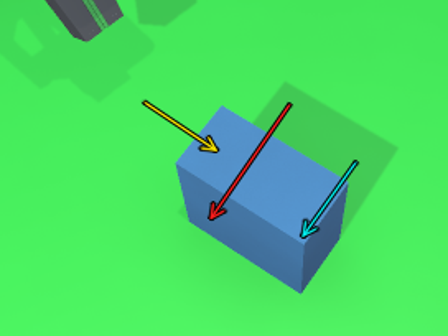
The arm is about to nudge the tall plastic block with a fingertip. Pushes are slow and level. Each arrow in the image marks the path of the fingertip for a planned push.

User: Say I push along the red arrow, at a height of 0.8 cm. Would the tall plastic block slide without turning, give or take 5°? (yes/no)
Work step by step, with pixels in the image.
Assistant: The push goes from (289, 104) to (211, 218).
In the image, it goes mostly down.
The center of mass is at (262, 203). Projected to the push's height, it's at (263, 223).
The push's line passes left of the center of mass.
Pushing down, left of the center of mass, turns it counterclockwise.
Answer: no
